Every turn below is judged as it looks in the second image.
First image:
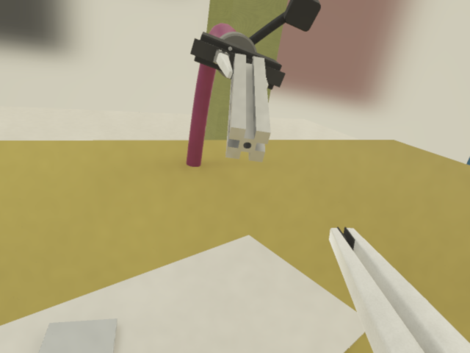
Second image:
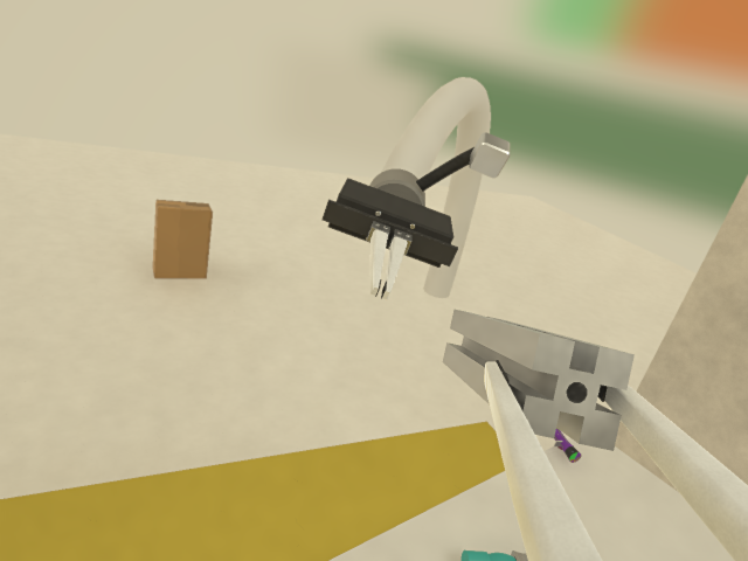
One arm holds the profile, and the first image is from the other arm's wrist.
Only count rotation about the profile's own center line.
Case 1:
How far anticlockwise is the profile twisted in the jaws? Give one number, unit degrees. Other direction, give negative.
-11
